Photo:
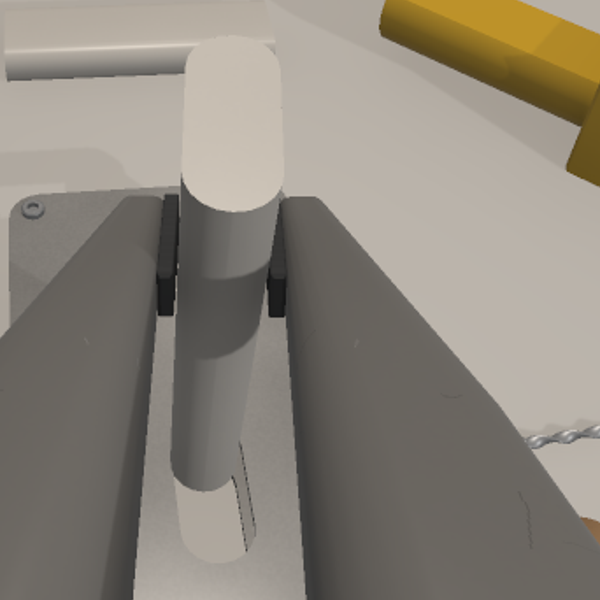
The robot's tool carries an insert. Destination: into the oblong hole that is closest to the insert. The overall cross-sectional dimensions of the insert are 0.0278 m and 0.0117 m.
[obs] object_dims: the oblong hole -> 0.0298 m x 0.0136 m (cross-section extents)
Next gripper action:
Swing the insert's top 7° away from the viewer, pivoting on its leading end. Twist it 8° anticlockwise, as seen from its top. Shift the insert 2.5 mm to the right and 6.4 mm toward the viewer. Then guide it straight in.
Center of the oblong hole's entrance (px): [211, 487]
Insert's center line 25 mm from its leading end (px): [210, 349]
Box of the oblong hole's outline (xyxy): [171, 419, 254, 562]
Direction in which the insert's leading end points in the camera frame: [-0.03, 0.58, 0.81]
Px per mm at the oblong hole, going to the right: 5.4
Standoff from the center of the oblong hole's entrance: 13.1 mm
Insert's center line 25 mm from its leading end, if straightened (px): [210, 334]
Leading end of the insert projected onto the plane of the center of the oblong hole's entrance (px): [201, 455]
